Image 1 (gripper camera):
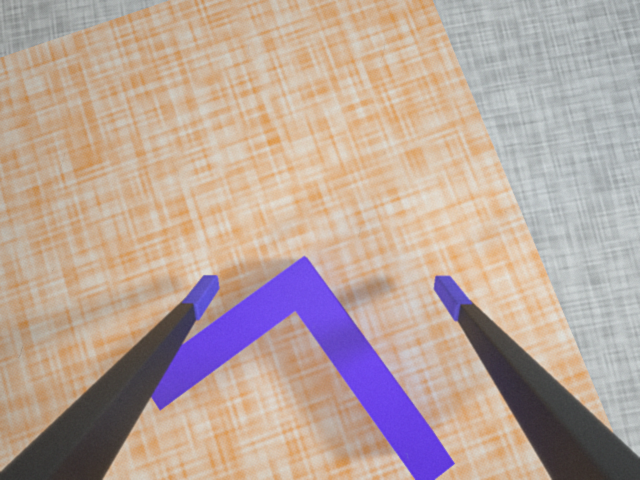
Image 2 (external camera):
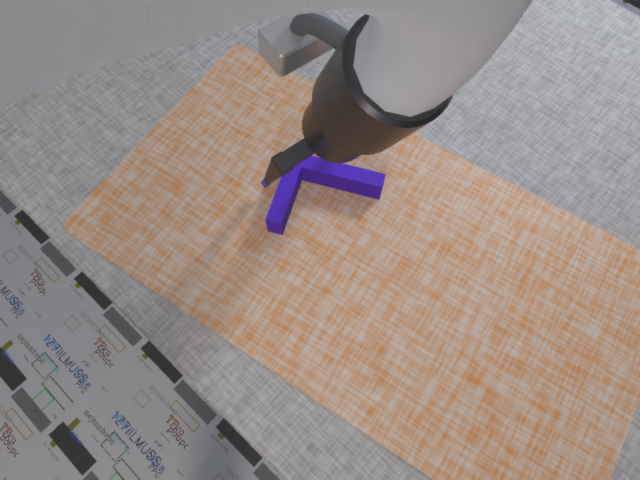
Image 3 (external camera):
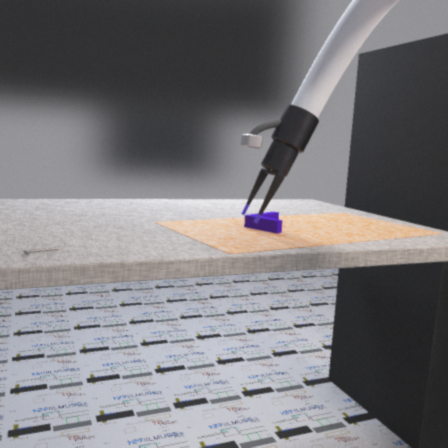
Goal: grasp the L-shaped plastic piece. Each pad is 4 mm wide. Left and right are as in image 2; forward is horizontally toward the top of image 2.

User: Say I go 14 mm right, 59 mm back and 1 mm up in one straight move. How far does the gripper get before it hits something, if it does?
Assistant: About 15 mm
